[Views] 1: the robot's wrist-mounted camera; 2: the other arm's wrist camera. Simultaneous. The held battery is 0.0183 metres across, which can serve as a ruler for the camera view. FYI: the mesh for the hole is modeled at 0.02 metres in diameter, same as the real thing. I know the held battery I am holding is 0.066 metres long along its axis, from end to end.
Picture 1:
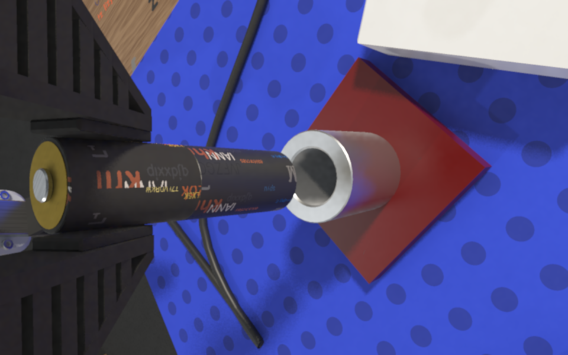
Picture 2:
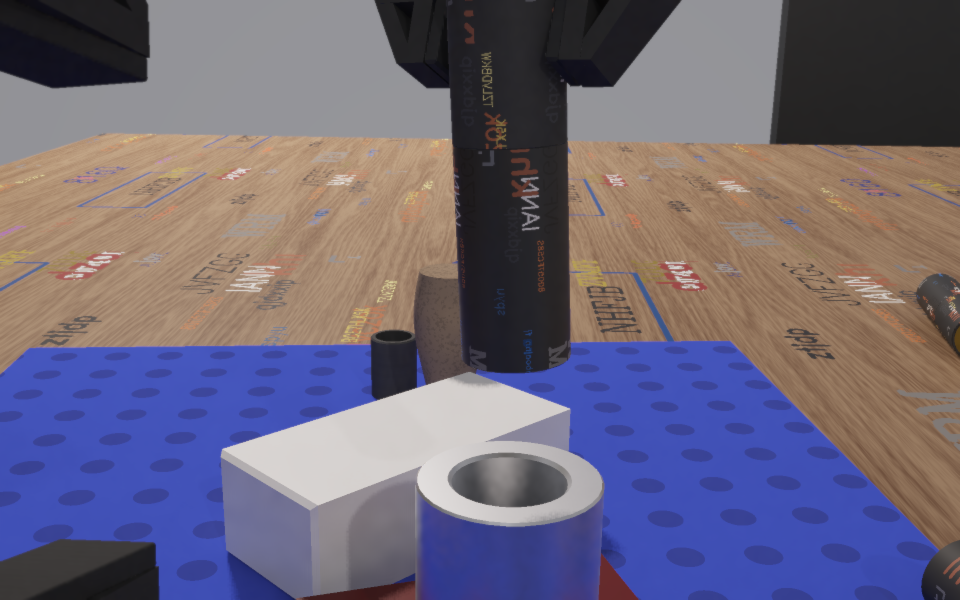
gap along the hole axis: 22 mm
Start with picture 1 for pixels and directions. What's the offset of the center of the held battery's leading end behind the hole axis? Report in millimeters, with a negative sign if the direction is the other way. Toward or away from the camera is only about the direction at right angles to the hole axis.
-1
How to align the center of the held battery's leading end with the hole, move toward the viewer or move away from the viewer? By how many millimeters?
1 mm away
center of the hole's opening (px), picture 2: (509, 478)
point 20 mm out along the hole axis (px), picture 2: (512, 368)
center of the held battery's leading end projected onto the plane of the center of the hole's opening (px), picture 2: (513, 475)
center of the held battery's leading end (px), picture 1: (273, 180)
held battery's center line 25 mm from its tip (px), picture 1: (211, 182)
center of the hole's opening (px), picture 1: (311, 176)
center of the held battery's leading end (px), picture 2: (516, 357)
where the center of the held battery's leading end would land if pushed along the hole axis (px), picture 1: (314, 176)
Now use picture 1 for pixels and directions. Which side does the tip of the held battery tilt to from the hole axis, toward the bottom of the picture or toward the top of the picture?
down
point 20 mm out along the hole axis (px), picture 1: (274, 180)
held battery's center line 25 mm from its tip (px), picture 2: (511, 209)
